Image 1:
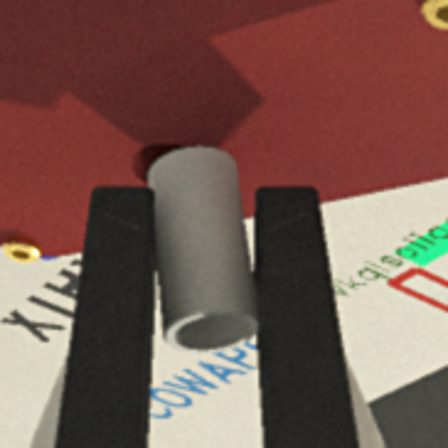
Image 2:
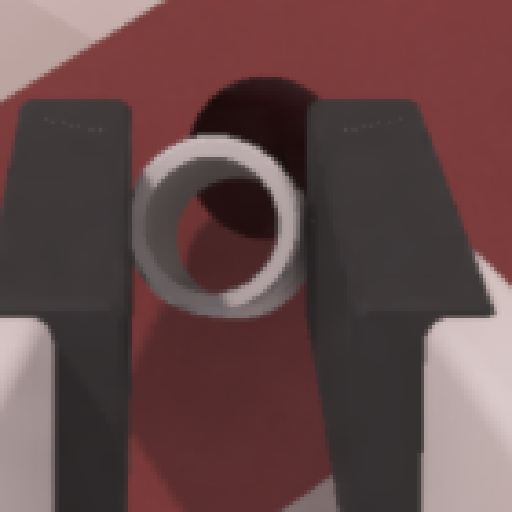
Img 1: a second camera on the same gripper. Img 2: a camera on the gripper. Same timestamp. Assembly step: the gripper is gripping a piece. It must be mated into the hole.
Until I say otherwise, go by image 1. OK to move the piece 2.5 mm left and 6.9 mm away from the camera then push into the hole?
No. Tilt the piece's rear end 14.4° left, pivoting on its leading end. Then make that move, and guide it straight in.
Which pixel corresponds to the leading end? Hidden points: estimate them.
(192, 172)
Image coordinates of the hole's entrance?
(175, 169)
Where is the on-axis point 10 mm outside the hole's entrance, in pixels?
(164, 232)
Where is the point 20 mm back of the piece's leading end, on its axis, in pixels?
(209, 312)
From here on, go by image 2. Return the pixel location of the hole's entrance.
(266, 157)
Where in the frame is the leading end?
(237, 238)
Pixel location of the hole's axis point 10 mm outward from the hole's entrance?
(290, 148)
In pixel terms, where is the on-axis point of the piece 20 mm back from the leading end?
(215, 226)
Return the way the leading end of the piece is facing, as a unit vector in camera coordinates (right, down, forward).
[0.11, 0.20, 0.97]
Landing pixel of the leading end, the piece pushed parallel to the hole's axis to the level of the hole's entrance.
(228, 240)
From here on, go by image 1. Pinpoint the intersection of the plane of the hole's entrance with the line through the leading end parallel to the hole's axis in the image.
(196, 146)
